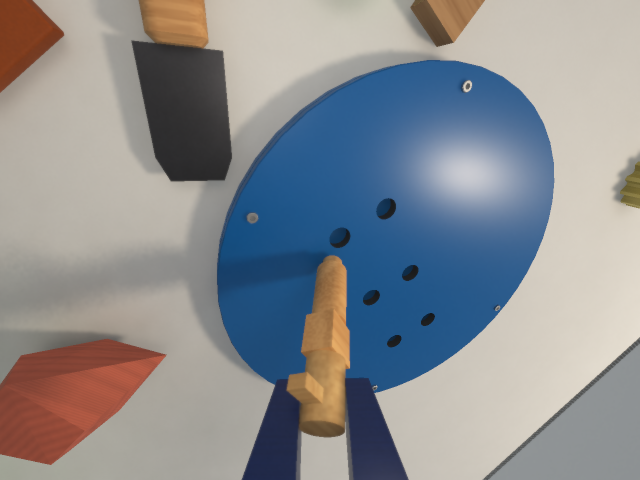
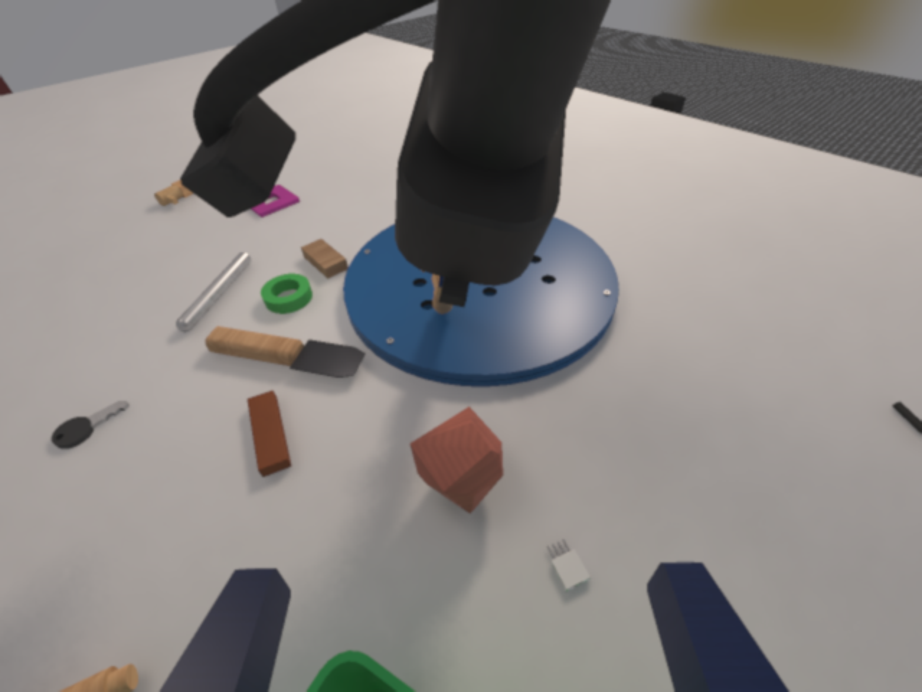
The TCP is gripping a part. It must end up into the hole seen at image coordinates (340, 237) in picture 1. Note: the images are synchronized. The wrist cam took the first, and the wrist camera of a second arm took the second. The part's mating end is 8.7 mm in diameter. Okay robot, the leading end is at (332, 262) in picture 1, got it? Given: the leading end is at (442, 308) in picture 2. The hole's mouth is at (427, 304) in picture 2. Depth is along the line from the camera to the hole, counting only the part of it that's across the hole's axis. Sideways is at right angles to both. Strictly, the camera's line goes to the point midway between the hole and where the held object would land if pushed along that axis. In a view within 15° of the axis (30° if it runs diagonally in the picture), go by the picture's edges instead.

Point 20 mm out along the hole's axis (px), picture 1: (359, 260)
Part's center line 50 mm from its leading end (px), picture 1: (325, 373)
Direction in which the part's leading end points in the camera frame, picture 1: [0.08, -0.63, 0.77]
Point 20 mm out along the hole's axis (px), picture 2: (425, 279)
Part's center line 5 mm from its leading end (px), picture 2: (442, 304)
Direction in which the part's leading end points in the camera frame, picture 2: [-0.11, 0.33, 0.94]
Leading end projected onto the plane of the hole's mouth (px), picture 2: (442, 310)
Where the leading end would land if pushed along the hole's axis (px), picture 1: (330, 259)
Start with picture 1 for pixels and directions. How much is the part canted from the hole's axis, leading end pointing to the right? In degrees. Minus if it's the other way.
25
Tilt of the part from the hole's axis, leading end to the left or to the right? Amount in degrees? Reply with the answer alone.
Right, 25°
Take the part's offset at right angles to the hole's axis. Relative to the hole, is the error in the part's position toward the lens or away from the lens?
Away from the lens
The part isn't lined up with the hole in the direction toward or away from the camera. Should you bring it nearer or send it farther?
Nearer
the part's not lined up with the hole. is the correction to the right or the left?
to the right
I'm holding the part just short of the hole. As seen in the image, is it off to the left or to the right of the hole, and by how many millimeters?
To the left, 9 mm
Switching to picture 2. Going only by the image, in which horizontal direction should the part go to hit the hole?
Leftward
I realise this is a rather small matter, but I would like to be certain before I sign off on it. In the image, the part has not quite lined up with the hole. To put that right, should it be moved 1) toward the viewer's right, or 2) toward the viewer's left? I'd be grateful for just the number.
2
